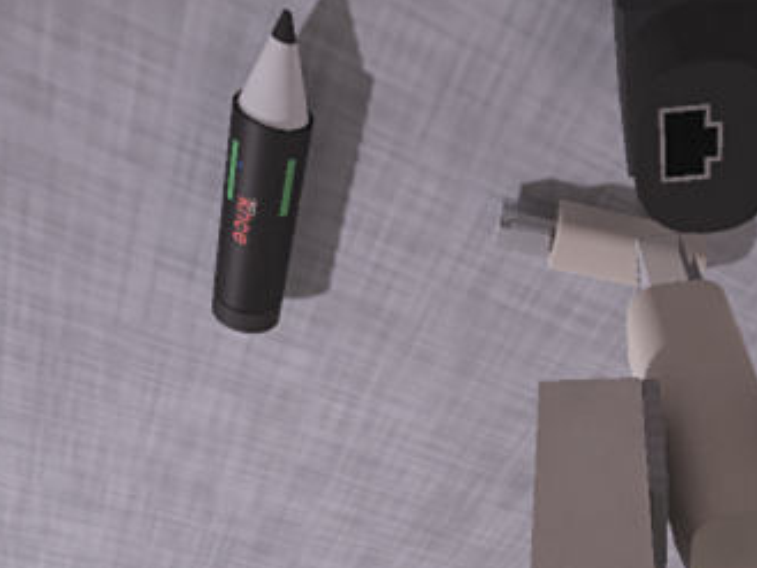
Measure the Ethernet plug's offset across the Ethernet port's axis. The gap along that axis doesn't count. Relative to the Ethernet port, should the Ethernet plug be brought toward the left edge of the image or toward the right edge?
It should be brought toward the right edge.

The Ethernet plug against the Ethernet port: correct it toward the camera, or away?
toward the camera

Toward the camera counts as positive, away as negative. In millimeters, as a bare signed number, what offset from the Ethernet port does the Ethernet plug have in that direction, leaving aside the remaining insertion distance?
-2

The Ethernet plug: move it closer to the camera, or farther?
Closer

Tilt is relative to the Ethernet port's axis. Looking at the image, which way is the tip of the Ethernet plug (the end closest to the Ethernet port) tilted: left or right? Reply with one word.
left
